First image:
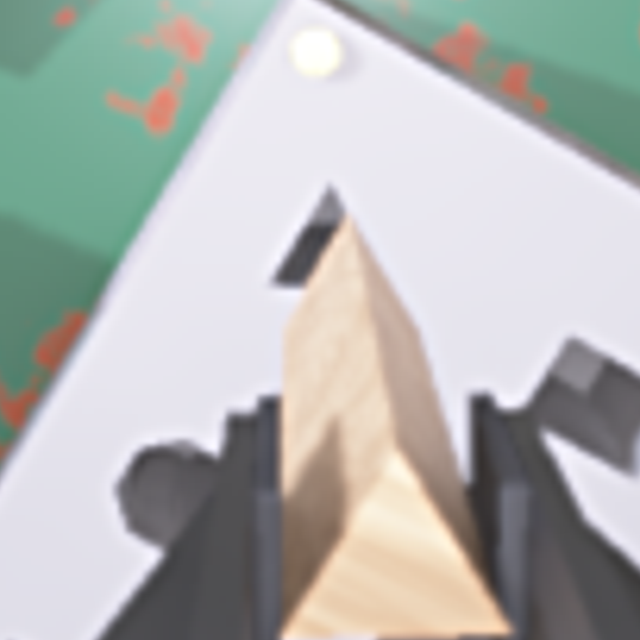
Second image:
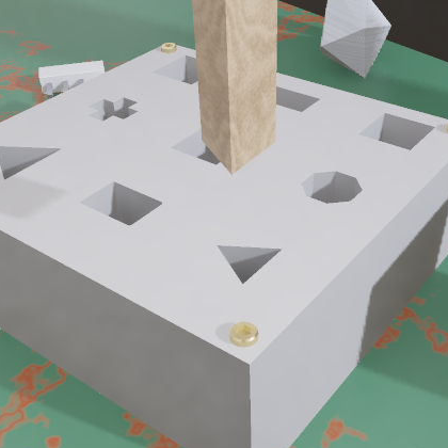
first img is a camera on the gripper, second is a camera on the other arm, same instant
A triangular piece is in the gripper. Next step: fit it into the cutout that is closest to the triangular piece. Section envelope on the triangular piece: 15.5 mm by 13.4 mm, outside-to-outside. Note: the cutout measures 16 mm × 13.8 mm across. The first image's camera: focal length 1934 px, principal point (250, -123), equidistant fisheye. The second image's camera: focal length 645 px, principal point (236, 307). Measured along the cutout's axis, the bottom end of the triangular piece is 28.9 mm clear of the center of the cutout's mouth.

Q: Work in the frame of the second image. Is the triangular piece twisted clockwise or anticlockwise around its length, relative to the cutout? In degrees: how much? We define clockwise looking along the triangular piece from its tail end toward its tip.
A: anticlockwise, 2°
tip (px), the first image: (350, 290)
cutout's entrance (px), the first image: (329, 252)
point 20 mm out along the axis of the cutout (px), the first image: (333, 285)
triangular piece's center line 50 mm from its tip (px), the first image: (370, 413)
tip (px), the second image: (236, 151)
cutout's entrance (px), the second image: (247, 259)
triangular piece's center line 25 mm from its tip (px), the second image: (232, 25)
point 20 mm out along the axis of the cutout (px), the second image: (245, 185)
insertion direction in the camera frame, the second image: [0.03, 0.73, 0.68]
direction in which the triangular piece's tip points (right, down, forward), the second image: [0.03, 0.73, 0.68]
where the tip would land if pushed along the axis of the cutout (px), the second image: (239, 262)
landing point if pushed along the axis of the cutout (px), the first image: (342, 241)
